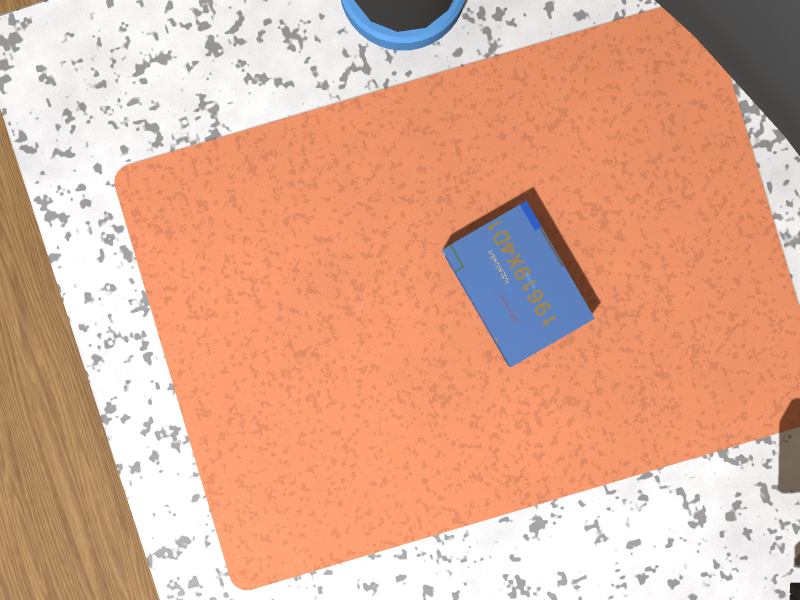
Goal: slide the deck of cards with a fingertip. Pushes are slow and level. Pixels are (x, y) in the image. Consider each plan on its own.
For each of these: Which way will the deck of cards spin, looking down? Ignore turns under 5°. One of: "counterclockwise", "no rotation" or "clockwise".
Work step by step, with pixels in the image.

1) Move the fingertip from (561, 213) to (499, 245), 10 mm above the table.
Center of mass: (517, 284)
Looking along the push, its line passes 29 mm right of the center of mass.
Pushing on the right turns it counterclockwise.
Answer: counterclockwise

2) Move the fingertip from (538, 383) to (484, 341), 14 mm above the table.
Center of mass: (517, 284)
Looking along the push, its line passes 45 mm left of the center of mass.
Pushing on the left turns it clockwise.
Answer: clockwise
